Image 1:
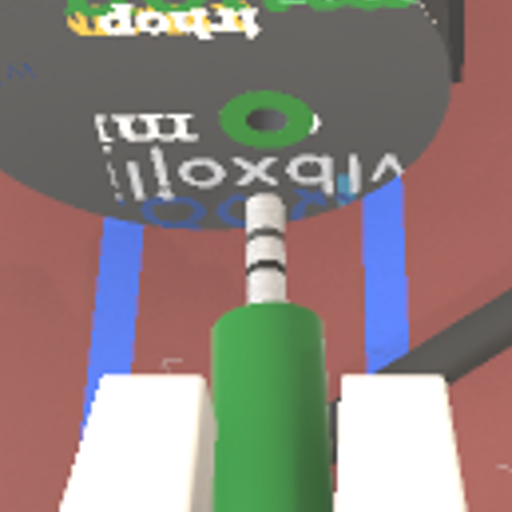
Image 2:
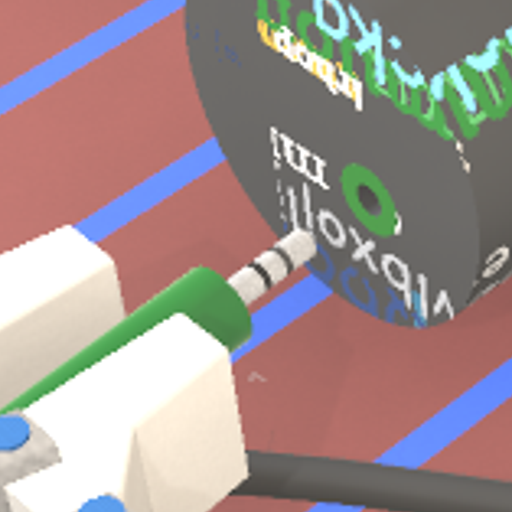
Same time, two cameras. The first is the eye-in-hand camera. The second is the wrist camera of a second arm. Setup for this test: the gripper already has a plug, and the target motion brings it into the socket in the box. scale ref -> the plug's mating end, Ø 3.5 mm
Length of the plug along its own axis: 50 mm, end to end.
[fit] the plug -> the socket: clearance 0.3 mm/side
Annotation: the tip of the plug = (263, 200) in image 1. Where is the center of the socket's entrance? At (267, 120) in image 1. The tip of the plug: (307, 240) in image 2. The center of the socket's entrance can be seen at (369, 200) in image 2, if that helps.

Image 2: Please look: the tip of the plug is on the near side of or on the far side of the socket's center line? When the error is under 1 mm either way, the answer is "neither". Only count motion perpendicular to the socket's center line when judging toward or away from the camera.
neither
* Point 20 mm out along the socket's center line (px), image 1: (259, 296)
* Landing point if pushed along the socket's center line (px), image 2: (369, 199)
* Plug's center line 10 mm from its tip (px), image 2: (246, 286)
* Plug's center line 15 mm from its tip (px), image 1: (268, 340)
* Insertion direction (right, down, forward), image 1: [-0.04, -0.76, 0.65]
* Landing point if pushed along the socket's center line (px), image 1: (267, 118)
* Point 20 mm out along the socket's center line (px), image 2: (240, 286)
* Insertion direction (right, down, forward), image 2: [0.68, -0.58, 0.44]

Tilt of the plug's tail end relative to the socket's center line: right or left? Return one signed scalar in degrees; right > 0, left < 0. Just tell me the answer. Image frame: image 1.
4
